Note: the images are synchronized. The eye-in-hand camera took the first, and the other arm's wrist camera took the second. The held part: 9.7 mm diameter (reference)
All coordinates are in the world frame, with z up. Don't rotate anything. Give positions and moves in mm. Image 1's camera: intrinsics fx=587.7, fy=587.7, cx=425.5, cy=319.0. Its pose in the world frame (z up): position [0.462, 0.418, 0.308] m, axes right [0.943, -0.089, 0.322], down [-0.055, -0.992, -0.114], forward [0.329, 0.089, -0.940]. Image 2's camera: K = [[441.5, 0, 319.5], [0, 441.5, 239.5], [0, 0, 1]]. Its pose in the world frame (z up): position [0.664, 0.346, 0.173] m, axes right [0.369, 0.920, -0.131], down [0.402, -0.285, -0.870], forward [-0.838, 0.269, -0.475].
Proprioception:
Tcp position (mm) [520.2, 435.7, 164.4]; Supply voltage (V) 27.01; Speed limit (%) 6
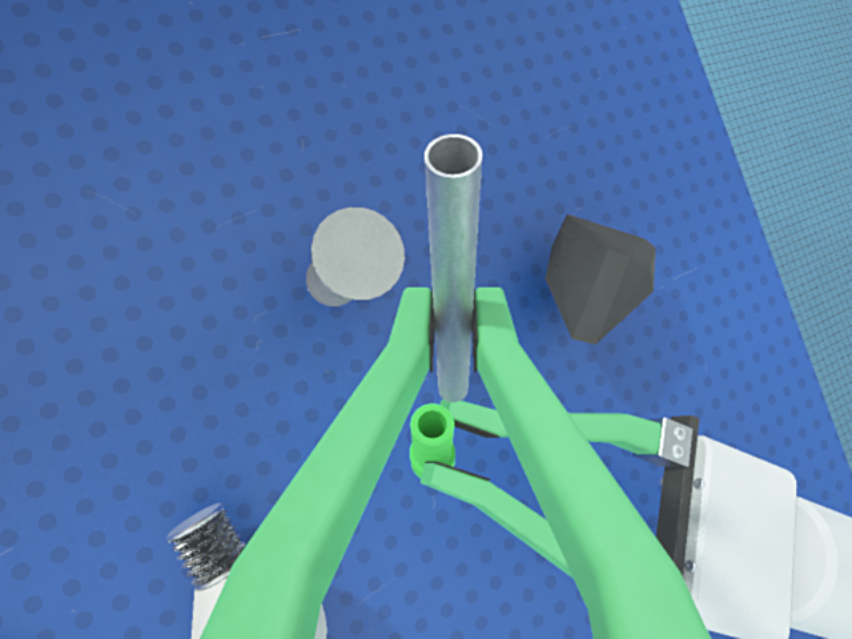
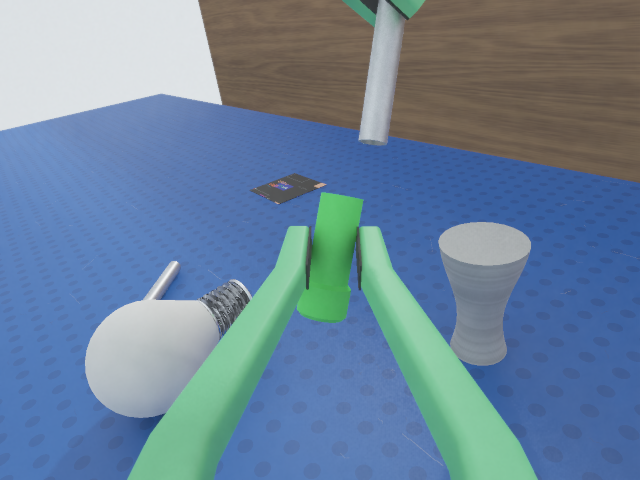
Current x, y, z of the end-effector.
[520.2, 435.7, 164.4]
